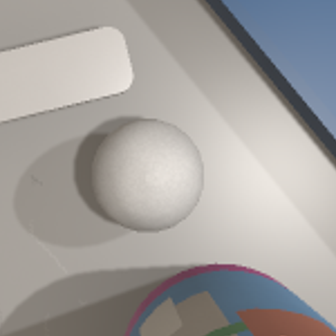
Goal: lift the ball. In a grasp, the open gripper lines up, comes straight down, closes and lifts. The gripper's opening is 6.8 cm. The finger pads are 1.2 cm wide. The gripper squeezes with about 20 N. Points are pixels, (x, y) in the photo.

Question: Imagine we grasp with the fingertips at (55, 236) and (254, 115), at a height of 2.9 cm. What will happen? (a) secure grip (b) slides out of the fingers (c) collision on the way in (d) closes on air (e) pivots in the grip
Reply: b
